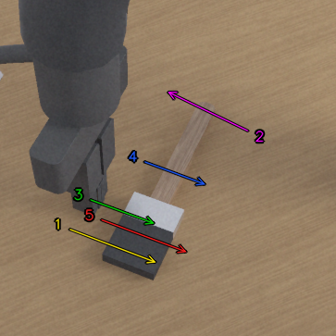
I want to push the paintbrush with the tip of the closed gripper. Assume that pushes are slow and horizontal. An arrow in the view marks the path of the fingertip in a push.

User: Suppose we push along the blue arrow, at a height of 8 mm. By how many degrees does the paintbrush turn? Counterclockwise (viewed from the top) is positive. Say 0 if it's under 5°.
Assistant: -33
